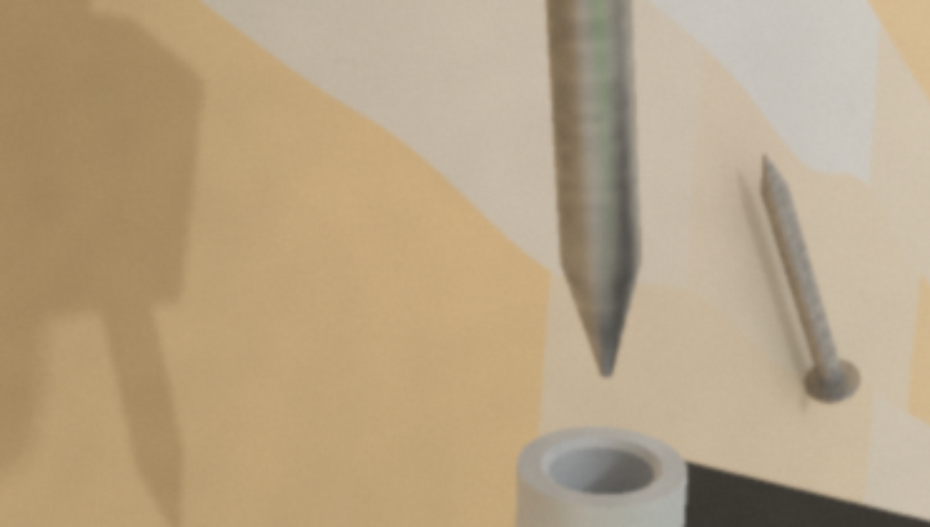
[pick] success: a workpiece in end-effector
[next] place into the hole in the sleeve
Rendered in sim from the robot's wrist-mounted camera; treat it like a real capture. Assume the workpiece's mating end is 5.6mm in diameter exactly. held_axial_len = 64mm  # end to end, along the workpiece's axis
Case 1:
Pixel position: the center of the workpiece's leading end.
(606, 375)
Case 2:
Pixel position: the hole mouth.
(601, 464)
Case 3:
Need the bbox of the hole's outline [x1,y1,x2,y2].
[548, 440, 654, 490]
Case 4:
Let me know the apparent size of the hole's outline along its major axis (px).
106 px
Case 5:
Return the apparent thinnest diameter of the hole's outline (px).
50 px
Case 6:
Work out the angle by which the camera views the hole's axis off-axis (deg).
62°
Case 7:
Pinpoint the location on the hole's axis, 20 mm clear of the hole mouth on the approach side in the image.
(614, 166)
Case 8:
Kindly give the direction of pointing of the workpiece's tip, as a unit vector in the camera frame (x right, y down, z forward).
[0.06, 0.96, 0.27]
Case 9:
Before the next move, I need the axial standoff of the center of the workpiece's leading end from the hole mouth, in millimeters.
3.0 mm
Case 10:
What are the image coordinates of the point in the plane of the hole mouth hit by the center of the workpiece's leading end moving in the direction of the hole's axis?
(604, 414)
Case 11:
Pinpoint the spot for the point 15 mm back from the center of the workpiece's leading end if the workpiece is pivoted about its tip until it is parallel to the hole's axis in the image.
(615, 167)
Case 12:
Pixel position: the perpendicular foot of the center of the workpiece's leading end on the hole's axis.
(603, 422)
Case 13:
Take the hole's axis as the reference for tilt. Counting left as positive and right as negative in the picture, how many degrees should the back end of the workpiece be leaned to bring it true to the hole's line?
-5°
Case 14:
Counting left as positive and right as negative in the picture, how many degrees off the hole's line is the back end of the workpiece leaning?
5°
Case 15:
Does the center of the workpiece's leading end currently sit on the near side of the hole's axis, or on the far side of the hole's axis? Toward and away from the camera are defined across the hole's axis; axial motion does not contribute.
far side
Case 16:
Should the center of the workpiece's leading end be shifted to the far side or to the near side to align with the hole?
near side
